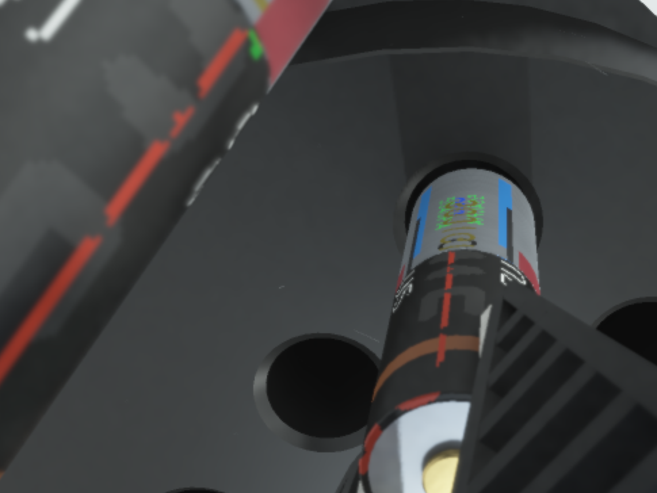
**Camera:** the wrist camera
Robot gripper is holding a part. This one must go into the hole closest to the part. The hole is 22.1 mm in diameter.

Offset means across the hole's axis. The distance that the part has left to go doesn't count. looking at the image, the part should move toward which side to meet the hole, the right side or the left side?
the left side
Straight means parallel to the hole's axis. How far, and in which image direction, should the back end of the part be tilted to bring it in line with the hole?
4° to the right
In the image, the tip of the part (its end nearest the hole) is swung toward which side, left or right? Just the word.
right
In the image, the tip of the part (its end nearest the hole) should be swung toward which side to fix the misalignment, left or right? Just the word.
left
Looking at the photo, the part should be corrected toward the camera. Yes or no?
No
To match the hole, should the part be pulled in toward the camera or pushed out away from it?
Pushed out
